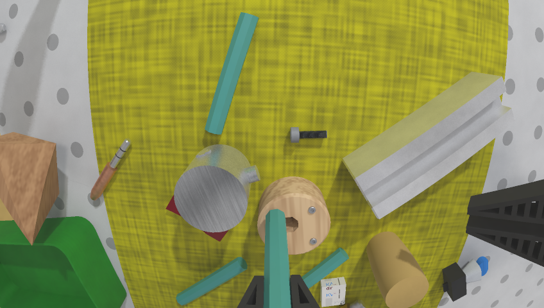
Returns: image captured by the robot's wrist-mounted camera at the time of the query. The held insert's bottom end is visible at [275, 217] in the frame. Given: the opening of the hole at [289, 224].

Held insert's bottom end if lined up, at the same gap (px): [289, 231]
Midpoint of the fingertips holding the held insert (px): [277, 283]
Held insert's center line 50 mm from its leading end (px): [276, 268]

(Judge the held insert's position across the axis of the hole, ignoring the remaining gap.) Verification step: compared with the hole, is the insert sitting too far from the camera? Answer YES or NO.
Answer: NO

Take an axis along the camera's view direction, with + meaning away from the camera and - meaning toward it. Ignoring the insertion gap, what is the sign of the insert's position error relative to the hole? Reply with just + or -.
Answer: -

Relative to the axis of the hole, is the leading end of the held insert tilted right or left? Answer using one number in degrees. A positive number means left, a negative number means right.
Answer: 0
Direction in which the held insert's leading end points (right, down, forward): [0.00, -0.36, 0.93]
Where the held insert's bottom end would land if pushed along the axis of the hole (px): [275, 211]

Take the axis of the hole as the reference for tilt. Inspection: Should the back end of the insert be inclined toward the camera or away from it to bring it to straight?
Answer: The back end should be inclined 3° toward the camera.

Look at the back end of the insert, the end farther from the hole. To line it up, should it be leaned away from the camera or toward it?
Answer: Toward it
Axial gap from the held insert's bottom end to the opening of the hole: 8.4 mm
